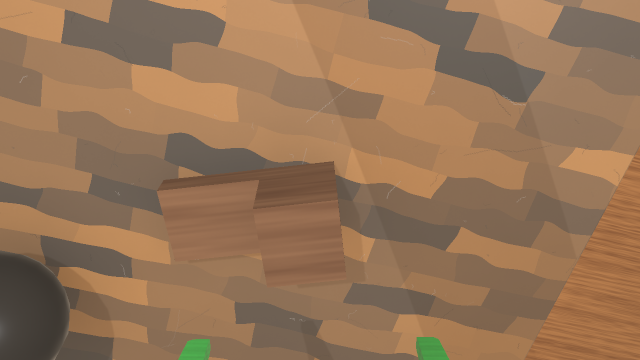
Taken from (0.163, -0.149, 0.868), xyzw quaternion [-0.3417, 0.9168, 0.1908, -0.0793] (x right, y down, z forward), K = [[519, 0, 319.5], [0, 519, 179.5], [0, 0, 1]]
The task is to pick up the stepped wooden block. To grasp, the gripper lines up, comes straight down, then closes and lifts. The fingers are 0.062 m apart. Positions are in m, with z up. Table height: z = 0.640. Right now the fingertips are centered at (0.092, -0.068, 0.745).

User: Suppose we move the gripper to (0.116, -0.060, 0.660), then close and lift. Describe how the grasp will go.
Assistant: A finger hits the stepped wooden block on the way in.
